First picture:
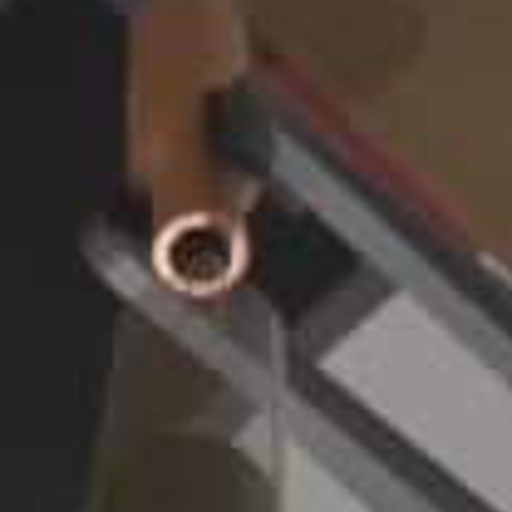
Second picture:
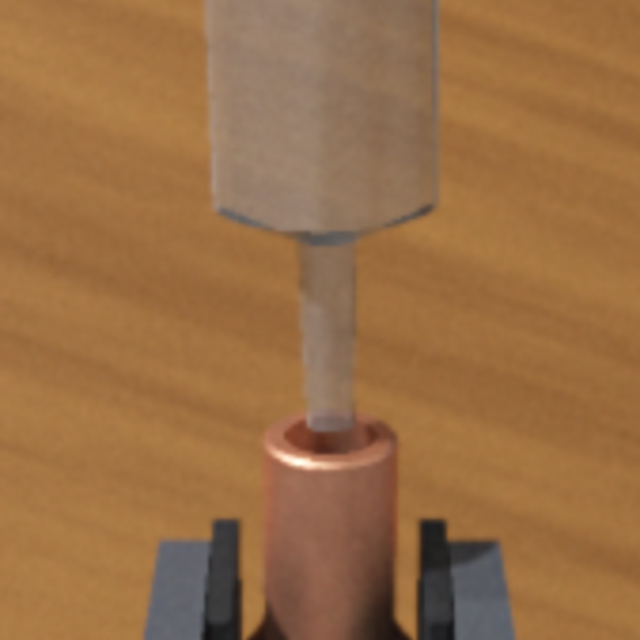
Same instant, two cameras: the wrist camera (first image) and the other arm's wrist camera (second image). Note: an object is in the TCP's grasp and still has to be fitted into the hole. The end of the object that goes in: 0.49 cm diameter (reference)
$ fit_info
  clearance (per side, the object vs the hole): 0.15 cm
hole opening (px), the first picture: (199, 255)
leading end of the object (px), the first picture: (206, 266)
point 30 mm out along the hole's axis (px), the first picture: (207, 392)
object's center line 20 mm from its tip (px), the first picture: (199, 349)
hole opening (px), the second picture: (330, 435)
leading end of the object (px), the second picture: (330, 423)
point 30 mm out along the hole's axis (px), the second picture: (332, 89)
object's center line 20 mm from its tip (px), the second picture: (325, 191)
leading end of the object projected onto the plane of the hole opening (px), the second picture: (330, 440)
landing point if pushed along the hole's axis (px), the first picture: (205, 260)
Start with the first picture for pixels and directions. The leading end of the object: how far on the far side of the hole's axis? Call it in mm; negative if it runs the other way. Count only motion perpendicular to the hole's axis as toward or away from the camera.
1
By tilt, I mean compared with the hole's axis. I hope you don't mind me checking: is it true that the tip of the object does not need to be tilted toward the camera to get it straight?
No
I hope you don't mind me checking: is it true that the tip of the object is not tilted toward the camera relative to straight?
Yes
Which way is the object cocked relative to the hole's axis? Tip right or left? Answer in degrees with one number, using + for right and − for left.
4
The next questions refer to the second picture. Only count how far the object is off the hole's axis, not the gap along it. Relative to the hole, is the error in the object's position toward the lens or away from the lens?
Toward the lens
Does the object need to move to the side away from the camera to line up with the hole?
Yes
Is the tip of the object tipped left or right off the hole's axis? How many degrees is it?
1° right
